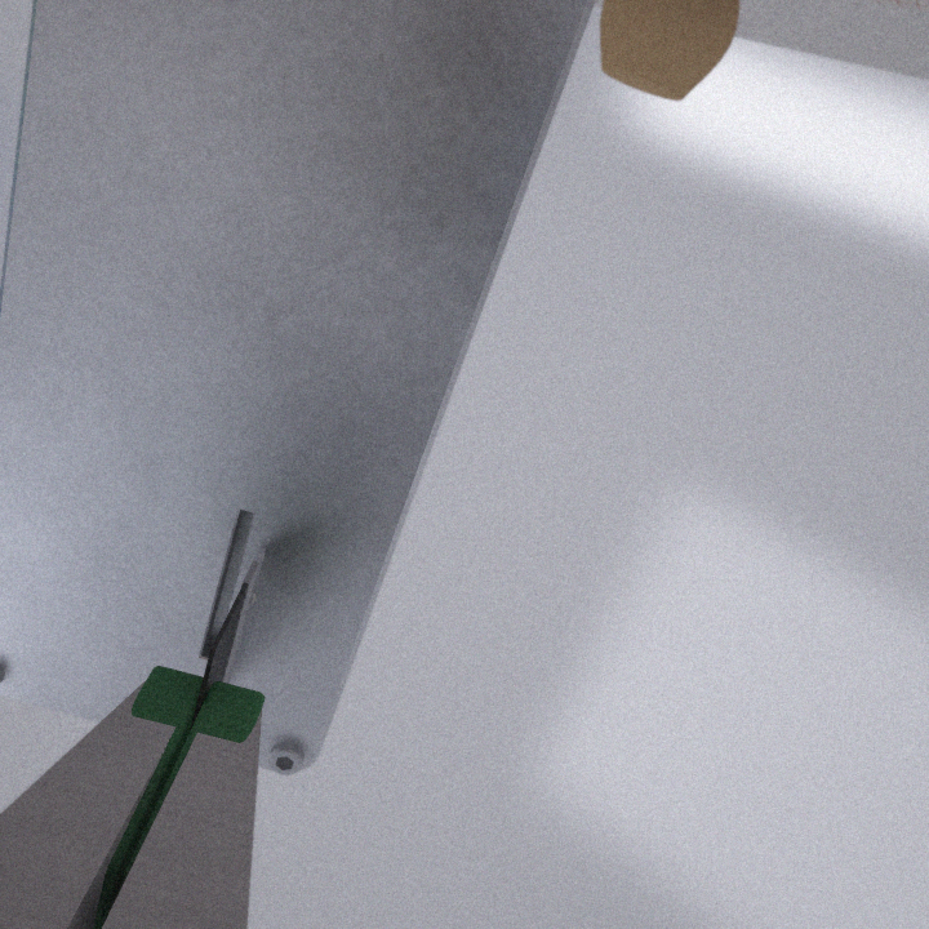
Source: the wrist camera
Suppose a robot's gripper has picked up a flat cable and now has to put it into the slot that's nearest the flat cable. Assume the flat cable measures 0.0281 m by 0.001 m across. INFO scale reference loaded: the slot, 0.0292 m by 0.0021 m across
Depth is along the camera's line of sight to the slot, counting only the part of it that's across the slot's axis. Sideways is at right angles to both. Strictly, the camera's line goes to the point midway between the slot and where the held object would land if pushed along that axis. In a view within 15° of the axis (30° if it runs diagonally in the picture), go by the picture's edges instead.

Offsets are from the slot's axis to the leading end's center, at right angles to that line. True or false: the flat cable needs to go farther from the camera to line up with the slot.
False
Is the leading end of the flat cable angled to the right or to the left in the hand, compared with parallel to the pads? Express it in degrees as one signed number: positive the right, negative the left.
0.0
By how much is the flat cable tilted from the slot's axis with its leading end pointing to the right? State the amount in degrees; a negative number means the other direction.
-1.3
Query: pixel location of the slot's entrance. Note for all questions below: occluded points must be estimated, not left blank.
(225, 589)
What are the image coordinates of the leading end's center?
(243, 619)
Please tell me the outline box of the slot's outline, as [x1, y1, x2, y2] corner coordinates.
[200, 510, 253, 660]
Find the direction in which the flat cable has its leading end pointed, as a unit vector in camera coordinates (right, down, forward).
[0.00, -0.39, 0.92]
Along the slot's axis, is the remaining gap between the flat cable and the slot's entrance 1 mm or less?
yes
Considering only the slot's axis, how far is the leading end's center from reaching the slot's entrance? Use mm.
0.7 mm
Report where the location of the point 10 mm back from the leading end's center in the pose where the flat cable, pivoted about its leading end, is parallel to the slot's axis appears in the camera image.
(224, 657)
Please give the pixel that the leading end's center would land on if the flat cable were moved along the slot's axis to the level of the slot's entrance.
(244, 617)
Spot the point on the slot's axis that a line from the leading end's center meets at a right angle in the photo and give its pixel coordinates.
(224, 591)
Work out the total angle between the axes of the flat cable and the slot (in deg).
1.3 degrees
